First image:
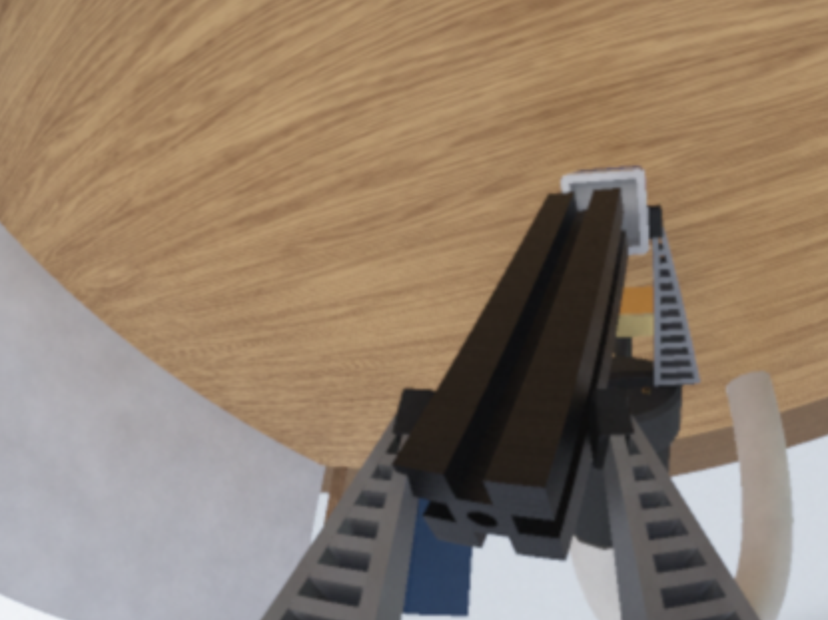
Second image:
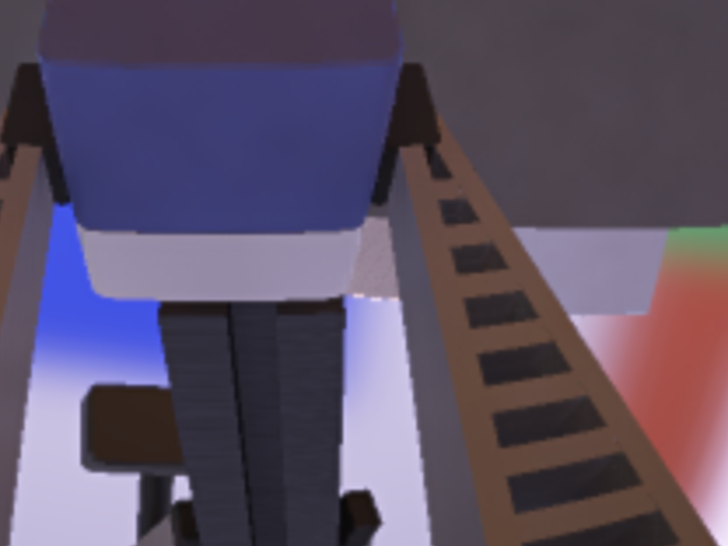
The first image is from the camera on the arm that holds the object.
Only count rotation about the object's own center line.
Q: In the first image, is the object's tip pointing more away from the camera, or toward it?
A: Away
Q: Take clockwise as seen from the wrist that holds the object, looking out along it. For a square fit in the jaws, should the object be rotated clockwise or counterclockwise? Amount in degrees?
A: 11.8° clockwise
